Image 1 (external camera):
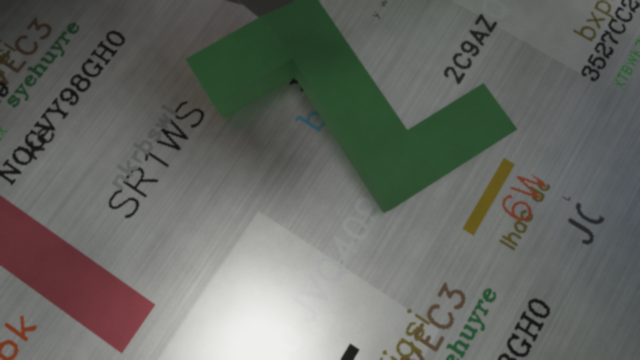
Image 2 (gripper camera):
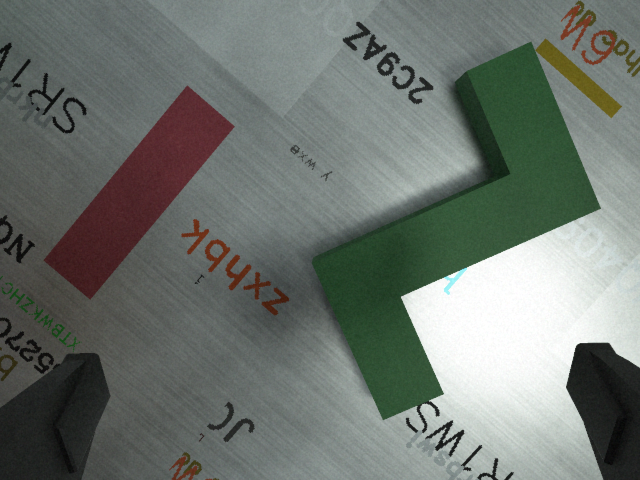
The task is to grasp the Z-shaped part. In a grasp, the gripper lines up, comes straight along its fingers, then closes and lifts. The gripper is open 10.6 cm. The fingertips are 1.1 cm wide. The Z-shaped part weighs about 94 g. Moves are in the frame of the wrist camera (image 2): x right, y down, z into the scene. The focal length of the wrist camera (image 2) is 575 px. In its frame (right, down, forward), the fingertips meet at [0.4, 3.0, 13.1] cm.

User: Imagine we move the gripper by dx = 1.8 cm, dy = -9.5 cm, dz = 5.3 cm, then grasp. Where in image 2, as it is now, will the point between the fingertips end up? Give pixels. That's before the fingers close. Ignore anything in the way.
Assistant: [388, 37]

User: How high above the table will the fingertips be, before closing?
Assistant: 5.2 cm

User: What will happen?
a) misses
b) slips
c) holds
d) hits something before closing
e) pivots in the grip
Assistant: a

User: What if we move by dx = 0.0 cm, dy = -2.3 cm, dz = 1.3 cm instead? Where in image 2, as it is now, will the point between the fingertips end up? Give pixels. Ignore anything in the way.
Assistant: [334, 266]

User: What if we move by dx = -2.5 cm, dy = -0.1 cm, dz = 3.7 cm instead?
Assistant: [247, 337]

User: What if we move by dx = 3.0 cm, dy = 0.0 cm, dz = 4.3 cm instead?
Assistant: [432, 338]
